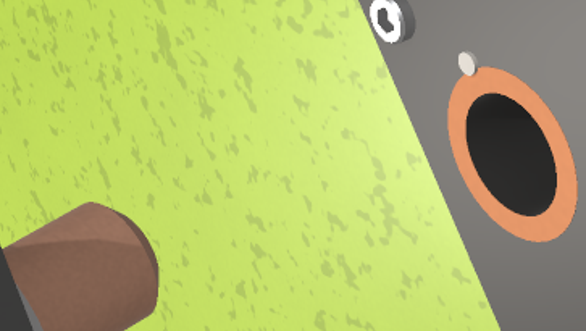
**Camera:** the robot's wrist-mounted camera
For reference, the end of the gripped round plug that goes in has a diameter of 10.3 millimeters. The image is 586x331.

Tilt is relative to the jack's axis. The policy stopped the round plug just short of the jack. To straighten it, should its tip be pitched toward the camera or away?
Its tip should be pitched toward the camera.

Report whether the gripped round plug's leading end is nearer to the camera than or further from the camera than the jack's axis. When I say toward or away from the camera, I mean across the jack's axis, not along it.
further

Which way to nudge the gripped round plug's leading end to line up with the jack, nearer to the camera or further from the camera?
nearer

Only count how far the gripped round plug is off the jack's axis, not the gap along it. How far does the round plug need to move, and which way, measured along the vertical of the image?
4.9 mm toward the bottom

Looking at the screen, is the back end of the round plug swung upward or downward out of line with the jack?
downward

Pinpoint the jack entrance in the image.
(510, 154)

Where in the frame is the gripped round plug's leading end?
(129, 251)

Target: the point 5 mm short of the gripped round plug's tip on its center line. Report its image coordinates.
(81, 279)

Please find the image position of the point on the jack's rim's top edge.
(482, 94)

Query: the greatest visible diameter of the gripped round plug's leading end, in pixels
90

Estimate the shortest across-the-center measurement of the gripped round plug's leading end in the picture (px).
43

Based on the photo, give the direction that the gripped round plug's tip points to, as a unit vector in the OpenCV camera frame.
[0.80, -0.41, 0.43]

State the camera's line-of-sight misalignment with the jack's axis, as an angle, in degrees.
55

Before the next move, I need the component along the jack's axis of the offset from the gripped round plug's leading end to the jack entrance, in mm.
31.4

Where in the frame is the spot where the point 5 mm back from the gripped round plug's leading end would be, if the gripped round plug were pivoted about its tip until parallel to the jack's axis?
(75, 274)

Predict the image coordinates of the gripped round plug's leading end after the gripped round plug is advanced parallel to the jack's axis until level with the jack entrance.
(440, 120)
